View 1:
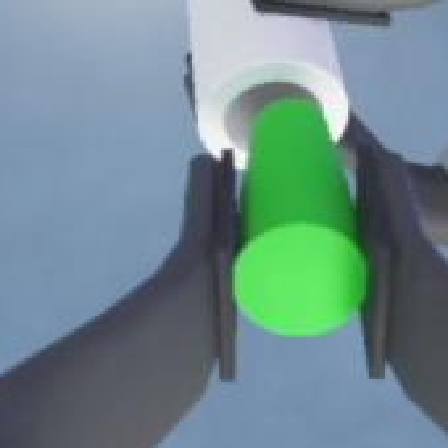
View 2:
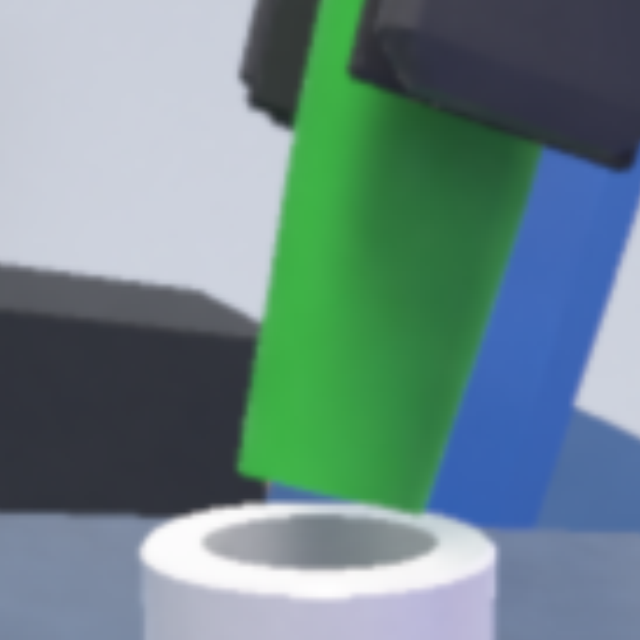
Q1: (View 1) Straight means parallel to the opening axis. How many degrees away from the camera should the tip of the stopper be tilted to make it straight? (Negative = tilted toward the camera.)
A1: -17°

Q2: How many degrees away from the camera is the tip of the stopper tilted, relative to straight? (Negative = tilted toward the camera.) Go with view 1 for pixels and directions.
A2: 17°

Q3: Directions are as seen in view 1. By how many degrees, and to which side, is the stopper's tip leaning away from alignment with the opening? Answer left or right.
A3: 3 degrees, right

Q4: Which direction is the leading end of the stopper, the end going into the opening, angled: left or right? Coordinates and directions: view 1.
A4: right

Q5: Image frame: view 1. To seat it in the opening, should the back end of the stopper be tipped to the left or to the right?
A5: right

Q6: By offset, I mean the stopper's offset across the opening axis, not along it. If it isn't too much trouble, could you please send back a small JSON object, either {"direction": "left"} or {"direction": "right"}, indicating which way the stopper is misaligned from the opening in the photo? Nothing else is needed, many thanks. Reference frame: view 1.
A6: {"direction": "right"}
